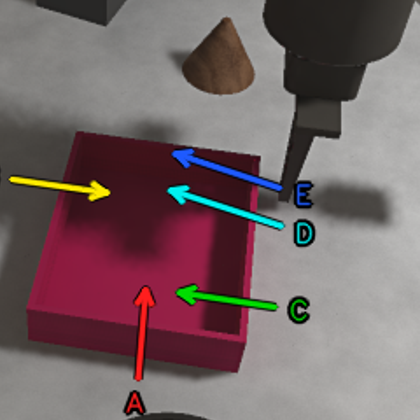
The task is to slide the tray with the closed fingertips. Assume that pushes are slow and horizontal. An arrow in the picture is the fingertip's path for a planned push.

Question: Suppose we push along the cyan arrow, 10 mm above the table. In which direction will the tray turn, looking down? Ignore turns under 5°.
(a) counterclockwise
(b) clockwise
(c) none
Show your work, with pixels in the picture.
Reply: The push goes from (280, 225) to (171, 190).
In the picture, it goes mostly left.
The center of mass is at (150, 249).
The push's line passes above the center of mass.
Pushing left, above the center of mass, turns it counterclockwise.
Answer: a
